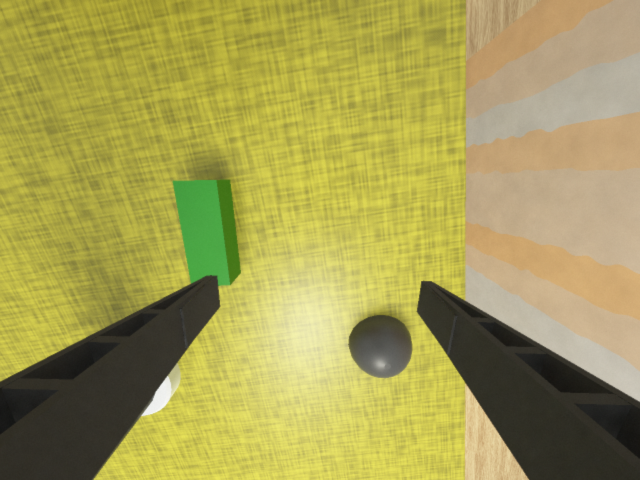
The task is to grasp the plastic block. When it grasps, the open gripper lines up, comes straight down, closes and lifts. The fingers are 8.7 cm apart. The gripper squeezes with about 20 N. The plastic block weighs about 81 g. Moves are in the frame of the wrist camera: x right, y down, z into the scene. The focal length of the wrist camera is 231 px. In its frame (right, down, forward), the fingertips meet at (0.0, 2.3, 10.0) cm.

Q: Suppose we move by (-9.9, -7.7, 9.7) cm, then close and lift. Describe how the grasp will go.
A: It's held firmly, and lifts cleanly.

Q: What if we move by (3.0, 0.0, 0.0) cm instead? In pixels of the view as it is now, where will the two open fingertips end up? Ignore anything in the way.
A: (287, 291) and (486, 296)

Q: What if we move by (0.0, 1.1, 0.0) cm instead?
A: (219, 317) and (418, 322)
